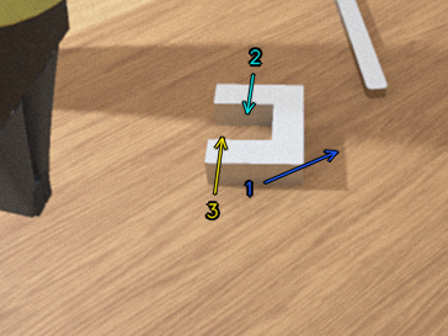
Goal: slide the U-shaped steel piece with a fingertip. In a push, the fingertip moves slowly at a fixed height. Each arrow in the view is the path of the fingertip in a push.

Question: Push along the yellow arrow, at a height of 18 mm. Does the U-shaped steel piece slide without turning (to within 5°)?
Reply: No
